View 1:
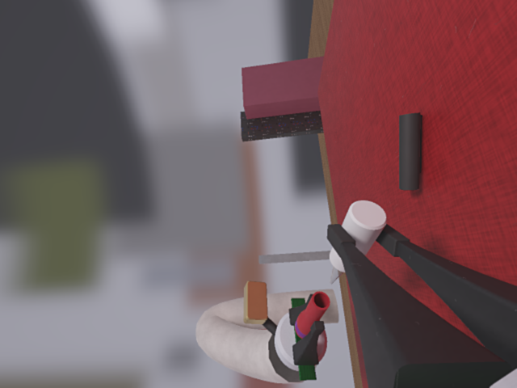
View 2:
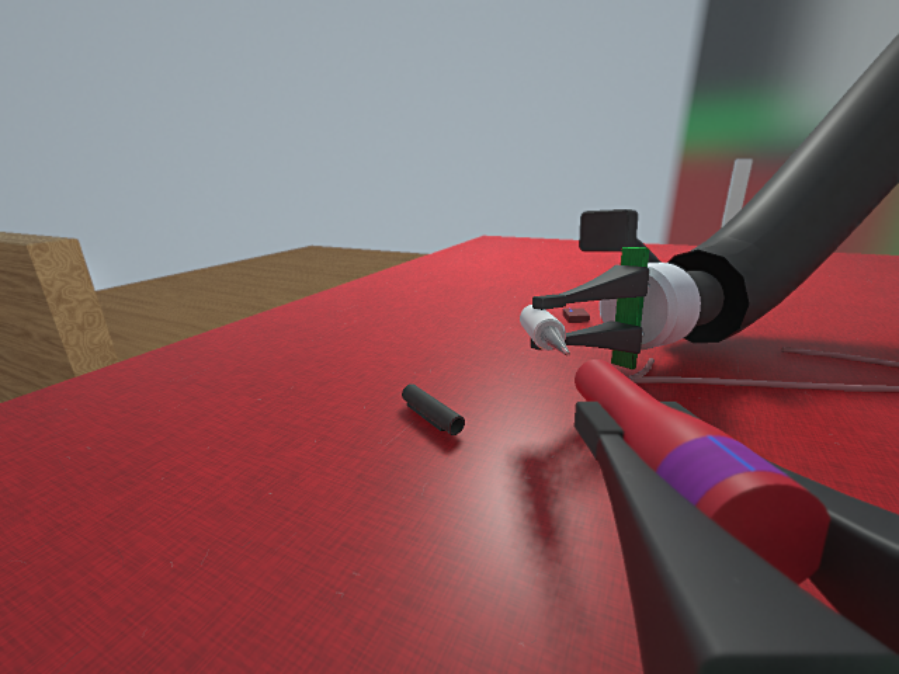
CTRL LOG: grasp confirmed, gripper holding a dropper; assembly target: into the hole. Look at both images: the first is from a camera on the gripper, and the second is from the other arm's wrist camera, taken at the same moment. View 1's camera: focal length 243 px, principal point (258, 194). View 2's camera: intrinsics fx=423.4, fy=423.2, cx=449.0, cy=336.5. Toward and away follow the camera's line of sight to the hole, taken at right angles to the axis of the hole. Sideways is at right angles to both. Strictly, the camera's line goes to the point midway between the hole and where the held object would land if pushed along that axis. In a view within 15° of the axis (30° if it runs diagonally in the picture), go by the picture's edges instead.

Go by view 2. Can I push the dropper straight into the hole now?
Yes. It's lined up and straight, so guide it straight in.
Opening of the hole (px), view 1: (320, 300)
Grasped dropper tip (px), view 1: (331, 282)
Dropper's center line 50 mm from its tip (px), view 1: (350, 247)
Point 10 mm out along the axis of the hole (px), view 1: (323, 295)
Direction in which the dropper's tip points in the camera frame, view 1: [0.00, 0.67, 0.74]
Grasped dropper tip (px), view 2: (567, 354)
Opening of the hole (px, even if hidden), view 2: (595, 379)
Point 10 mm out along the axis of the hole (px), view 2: (586, 370)
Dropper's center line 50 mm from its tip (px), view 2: (544, 329)
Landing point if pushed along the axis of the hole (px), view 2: (594, 379)
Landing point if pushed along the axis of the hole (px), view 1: (321, 299)
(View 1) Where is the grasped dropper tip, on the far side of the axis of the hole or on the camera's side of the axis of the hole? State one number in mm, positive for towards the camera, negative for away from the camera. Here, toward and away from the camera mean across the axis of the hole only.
-0.4
